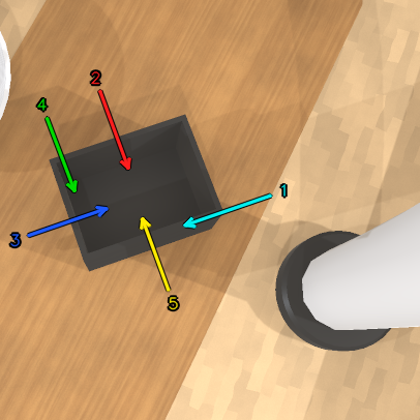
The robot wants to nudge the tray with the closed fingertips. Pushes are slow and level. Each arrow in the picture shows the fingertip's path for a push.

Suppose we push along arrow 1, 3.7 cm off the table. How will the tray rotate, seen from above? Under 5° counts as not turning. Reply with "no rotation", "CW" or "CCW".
CW
